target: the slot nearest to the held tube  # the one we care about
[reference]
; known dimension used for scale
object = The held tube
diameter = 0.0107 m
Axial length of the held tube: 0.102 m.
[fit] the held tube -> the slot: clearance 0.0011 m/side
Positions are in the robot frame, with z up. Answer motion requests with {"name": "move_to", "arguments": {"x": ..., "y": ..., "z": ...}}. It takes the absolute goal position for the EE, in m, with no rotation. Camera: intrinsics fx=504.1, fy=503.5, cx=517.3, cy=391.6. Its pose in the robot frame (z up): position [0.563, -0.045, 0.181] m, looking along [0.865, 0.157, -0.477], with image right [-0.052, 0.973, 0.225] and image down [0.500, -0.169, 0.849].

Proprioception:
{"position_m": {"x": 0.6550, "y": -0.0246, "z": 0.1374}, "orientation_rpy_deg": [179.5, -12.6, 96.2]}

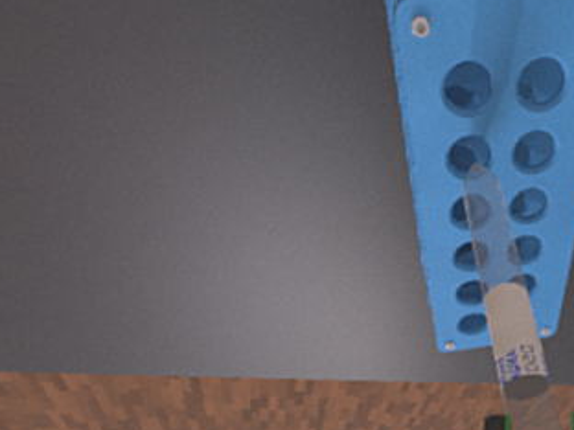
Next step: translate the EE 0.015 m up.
{"name": "move_to", "arguments": {"x": 0.6550, "y": -0.0246, "z": 0.1524}}
